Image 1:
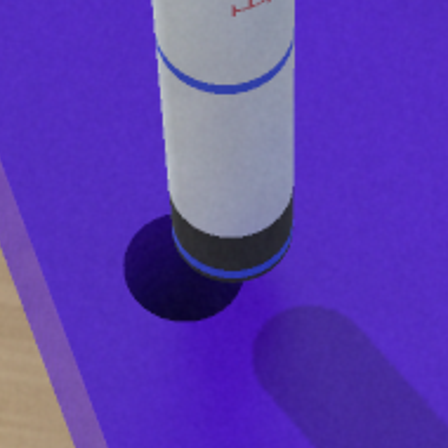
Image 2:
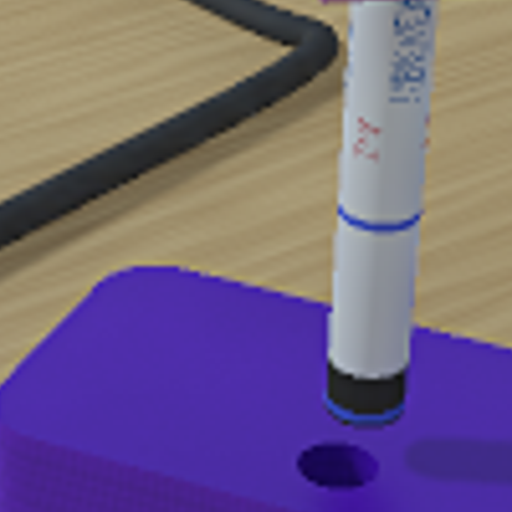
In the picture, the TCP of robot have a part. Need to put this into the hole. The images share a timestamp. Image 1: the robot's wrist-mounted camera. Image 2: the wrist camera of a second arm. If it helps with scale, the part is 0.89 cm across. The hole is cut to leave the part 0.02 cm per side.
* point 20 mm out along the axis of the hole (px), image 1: (180, 124)
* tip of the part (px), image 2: (365, 405)

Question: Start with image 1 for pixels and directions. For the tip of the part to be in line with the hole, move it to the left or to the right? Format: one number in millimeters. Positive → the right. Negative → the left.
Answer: -3.7

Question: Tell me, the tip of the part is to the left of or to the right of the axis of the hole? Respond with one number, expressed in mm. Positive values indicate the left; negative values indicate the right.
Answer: -3.7
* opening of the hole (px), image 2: (338, 465)
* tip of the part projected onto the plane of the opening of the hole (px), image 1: (232, 271)
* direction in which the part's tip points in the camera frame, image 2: [-0.03, 0.87, 0.49]
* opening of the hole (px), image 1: (184, 267)
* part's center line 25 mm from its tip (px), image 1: (224, 33)

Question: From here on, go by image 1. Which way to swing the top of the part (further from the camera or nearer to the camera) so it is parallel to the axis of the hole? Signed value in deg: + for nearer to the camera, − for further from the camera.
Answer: 0
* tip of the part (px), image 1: (232, 227)
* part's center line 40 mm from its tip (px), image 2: (388, 86)
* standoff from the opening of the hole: 6.6 mm
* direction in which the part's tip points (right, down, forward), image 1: [-0.04, 0.26, 0.96]

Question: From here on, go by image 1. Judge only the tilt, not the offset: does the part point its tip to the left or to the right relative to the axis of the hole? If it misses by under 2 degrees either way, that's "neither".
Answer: neither

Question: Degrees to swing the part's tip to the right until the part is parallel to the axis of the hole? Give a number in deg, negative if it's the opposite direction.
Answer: -1
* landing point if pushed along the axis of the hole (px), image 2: (360, 454)
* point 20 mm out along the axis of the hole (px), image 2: (350, 313)

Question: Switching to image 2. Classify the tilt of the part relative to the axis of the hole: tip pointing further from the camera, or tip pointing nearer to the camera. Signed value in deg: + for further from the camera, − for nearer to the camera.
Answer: 1
